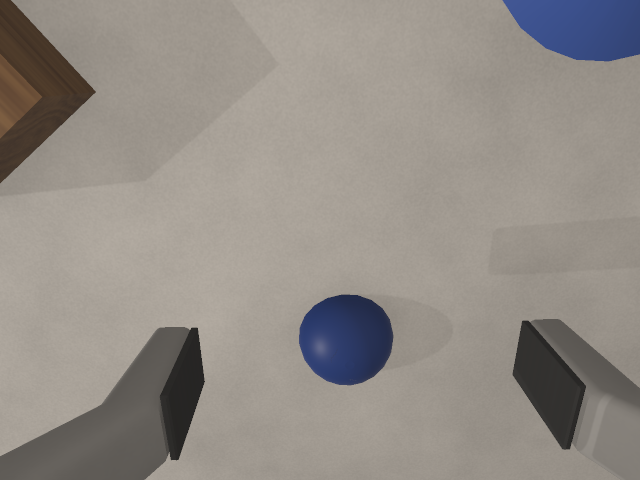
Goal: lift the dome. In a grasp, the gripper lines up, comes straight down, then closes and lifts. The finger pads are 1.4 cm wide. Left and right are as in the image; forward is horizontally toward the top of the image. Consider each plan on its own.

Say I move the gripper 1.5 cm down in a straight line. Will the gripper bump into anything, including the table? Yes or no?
No

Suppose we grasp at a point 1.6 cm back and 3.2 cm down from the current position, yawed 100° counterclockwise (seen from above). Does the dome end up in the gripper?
No.
